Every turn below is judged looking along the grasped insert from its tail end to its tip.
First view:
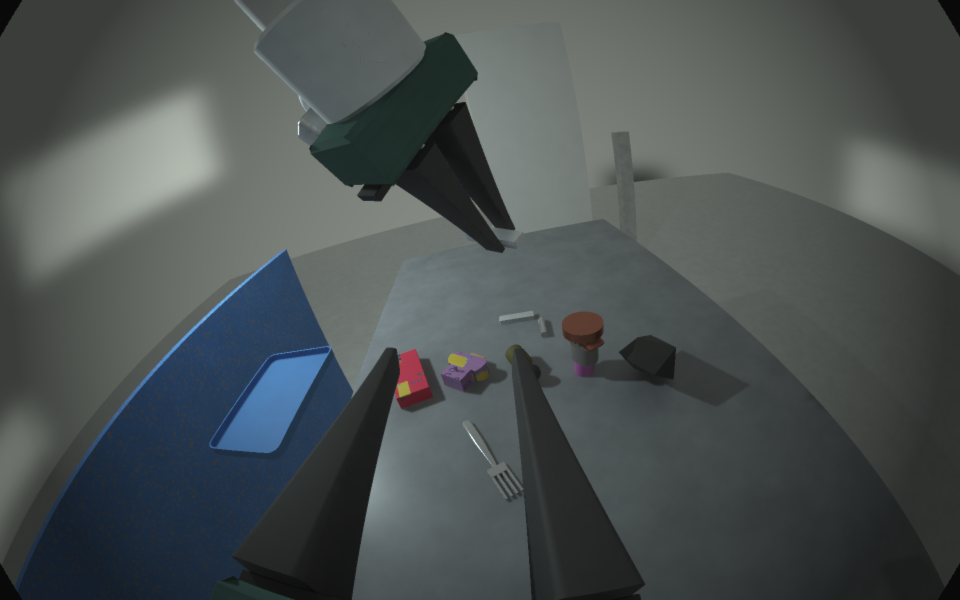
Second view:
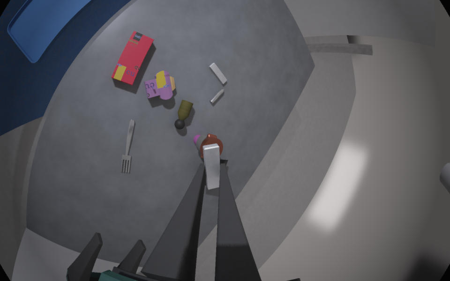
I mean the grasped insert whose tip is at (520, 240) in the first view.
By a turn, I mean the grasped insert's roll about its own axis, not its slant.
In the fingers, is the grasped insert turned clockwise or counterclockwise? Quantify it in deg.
counterclockwise, 19.7°
